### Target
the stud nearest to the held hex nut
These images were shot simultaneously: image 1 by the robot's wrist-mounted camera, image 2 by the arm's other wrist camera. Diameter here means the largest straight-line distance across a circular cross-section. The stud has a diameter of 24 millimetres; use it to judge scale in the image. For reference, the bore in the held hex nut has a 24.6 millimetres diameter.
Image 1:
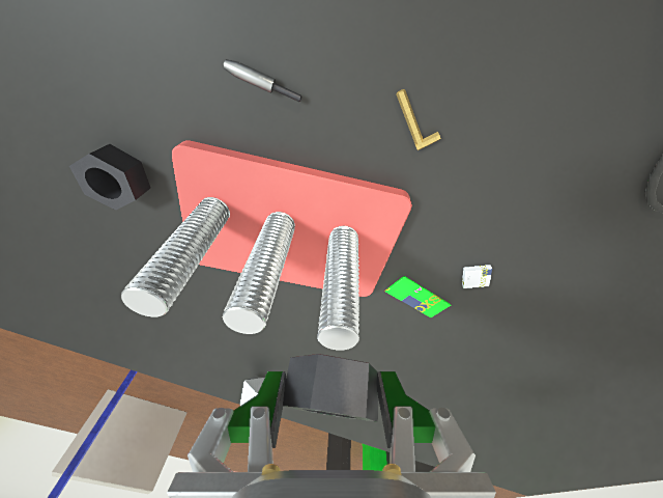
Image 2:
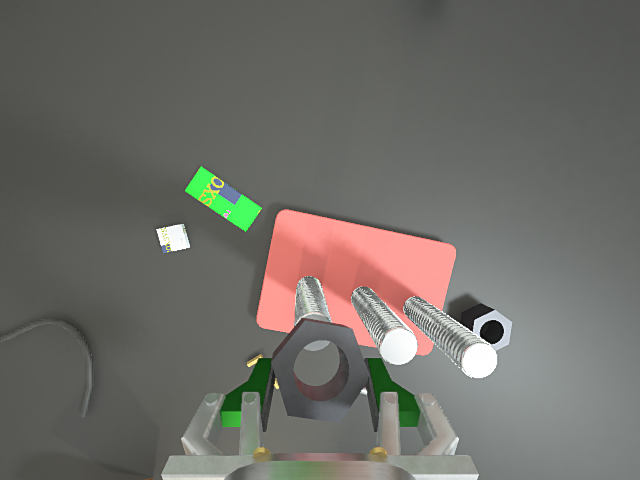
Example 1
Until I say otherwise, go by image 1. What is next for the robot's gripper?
Tilt the held hex nut's rear end 4 deg right and 18 deg closer to the camera, pivoting on its leading end. Move the held hex nut 6.2 mm farther from the camera. Then slide it straight on.

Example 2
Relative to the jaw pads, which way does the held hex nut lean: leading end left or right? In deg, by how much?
Right, 8 deg
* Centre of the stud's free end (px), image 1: (337, 339)
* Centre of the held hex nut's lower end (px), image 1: (335, 365)
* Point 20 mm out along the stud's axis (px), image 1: (335, 375)
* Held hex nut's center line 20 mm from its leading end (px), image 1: (329, 412)
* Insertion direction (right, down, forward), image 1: [0.07, -0.63, 0.77]
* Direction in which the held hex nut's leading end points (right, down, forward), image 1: [0.14, -0.83, 0.54]
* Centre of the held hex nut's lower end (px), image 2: (316, 359)
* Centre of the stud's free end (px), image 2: (313, 332)
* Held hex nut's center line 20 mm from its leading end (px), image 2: (321, 369)
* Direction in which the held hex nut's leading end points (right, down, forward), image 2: [-0.14, 0.21, 0.97]
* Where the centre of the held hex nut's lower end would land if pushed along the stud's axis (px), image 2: (314, 342)
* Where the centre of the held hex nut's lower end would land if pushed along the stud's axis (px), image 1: (337, 332)

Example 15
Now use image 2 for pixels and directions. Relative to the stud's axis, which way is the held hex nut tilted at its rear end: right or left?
Right
